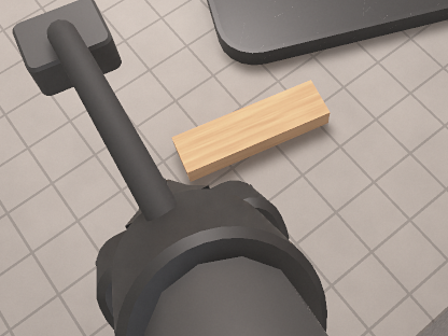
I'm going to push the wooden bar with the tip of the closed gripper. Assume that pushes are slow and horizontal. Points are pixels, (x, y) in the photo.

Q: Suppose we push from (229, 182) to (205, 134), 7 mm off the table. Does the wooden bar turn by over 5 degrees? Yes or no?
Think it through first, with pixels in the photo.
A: In the photo, it goes mostly up.
The center of mass is at (251, 129).
The push's line passes left of the center of mass.
Pushing up, left of the center of mass, turns it clockwise.
Answer: Yes
